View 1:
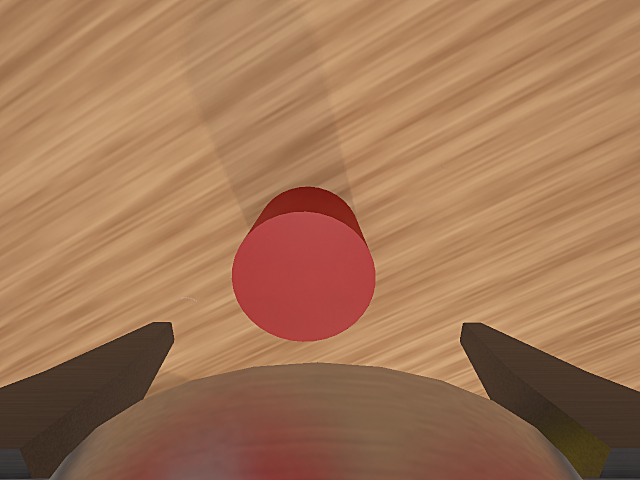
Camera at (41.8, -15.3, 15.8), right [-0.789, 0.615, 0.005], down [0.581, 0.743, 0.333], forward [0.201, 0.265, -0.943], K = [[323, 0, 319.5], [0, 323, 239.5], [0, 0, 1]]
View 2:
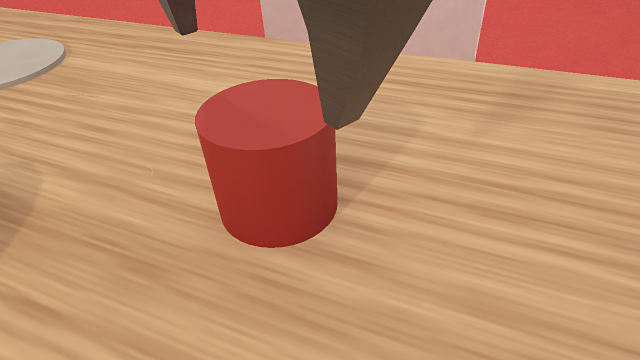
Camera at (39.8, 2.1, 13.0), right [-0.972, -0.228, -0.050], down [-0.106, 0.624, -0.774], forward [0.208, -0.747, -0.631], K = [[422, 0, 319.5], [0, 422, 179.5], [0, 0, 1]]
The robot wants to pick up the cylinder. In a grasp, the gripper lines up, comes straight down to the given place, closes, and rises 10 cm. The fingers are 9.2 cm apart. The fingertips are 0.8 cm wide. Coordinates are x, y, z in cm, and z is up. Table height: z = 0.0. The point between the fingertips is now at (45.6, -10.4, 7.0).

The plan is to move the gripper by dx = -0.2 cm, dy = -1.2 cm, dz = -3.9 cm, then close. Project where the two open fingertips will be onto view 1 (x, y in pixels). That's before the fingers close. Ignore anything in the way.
(193, 254) and (411, 254)

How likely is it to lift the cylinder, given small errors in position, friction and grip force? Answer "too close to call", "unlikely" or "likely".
likely

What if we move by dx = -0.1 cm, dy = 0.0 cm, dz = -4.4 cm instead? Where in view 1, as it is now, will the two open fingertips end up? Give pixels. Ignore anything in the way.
(215, 271) and (421, 272)
